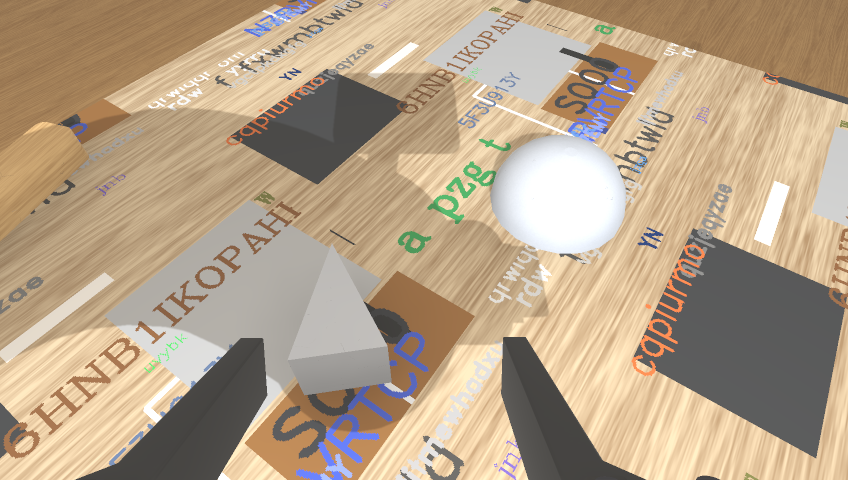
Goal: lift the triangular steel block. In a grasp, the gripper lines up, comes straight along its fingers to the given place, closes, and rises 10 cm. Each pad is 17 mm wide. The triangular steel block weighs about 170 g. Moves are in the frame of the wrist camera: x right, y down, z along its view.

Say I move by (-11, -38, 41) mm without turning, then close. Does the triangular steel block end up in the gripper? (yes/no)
no
